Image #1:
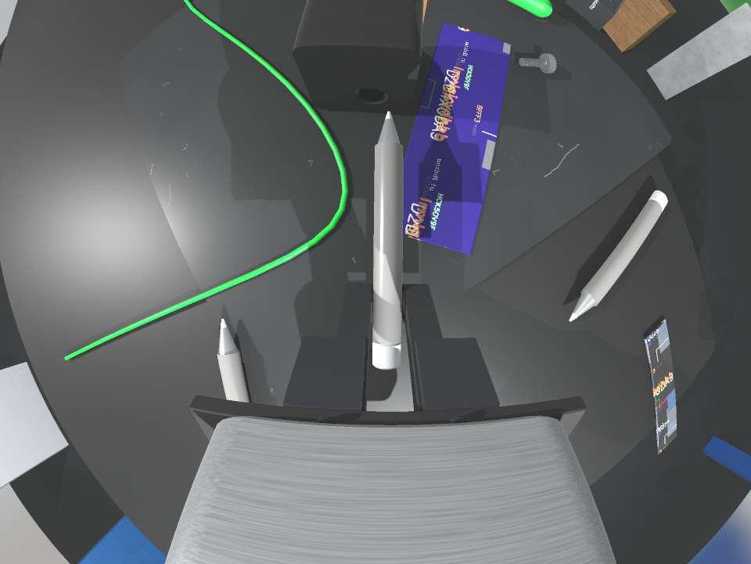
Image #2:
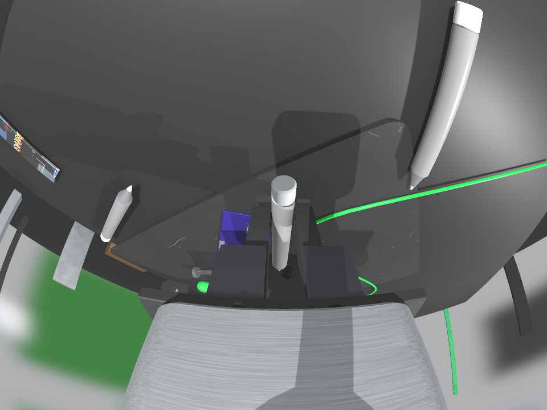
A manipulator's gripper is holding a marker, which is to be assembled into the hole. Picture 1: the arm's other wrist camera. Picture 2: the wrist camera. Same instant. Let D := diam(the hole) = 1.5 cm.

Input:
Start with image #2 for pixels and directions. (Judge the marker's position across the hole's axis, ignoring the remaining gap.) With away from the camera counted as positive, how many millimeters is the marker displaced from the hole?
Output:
-5.9 mm
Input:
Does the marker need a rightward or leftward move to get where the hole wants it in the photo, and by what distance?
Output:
Rightward, 8.6 mm
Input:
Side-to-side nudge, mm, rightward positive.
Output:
8.6 mm
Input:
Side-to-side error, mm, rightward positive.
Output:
-8.6 mm
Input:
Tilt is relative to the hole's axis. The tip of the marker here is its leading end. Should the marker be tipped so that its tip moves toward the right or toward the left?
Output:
Its tip should move toward the left.
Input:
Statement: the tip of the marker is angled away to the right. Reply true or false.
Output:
true
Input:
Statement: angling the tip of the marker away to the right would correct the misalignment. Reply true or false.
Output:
false
